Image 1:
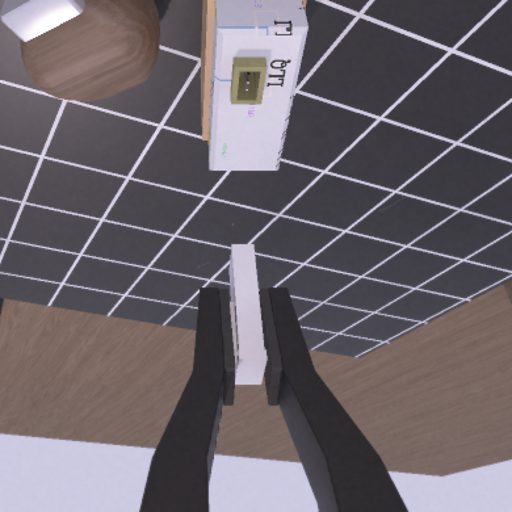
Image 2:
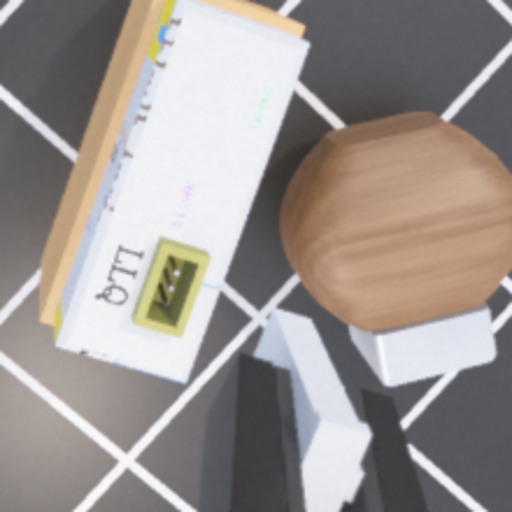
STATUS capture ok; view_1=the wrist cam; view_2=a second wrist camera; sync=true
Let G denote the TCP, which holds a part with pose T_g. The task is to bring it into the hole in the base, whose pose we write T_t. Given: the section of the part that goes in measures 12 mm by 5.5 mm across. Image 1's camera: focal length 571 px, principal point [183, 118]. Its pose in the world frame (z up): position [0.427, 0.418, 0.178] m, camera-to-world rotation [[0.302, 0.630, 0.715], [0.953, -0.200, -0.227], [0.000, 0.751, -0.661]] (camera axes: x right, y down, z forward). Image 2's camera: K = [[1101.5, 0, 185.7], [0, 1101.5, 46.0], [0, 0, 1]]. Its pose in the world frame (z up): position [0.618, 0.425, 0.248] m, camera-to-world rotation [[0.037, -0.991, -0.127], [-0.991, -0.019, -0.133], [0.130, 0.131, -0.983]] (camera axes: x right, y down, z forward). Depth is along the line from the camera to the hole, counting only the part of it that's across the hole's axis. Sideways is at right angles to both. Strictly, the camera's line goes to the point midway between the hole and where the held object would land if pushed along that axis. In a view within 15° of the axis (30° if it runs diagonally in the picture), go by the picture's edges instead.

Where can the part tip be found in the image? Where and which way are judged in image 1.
[241, 256]

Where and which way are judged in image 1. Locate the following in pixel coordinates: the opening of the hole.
[248, 86]

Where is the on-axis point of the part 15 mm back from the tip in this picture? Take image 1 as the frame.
[245, 311]

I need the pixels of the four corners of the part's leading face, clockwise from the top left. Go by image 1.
[231, 243], [253, 243], [249, 269], [229, 269]

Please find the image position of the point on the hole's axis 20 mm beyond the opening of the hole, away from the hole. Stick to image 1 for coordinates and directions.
[253, 138]

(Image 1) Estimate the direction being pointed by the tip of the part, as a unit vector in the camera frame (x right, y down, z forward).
[0.00, -0.69, 0.72]

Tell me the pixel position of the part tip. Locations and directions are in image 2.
[275, 351]

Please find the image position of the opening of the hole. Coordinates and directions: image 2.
[172, 291]

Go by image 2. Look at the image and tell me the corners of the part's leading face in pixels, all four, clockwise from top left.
[272, 306], [310, 318], [278, 395], [241, 384]

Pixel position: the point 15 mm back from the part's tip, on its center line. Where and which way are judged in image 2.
[297, 410]

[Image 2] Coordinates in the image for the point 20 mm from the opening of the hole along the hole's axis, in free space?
[186, 334]

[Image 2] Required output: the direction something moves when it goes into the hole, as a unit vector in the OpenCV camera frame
[-0.13, -0.13, 0.98]

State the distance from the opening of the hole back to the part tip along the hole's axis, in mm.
50

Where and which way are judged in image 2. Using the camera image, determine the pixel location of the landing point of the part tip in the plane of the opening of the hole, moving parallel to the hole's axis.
[217, 239]

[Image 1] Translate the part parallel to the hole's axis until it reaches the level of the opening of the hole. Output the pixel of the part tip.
[230, 112]

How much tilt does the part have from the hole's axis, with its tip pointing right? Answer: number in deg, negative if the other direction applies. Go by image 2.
3

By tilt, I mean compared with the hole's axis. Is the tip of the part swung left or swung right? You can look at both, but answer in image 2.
It's swung right.

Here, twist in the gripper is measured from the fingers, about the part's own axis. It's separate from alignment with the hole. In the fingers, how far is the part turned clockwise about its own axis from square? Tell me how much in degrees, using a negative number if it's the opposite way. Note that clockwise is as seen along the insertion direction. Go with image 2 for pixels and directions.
0

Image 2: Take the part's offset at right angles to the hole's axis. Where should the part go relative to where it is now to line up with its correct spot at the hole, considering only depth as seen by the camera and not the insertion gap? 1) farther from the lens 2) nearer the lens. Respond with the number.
1

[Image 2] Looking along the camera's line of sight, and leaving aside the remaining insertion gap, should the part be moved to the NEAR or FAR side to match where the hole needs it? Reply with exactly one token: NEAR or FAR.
FAR

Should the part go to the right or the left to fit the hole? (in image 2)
It should go to the left.

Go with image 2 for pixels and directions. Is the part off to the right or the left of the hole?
It's off to the right.

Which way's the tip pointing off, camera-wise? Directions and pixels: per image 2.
Toward the camera.

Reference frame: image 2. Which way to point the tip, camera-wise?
Away from the camera.

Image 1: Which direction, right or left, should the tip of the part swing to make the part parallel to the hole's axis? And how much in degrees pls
1° right
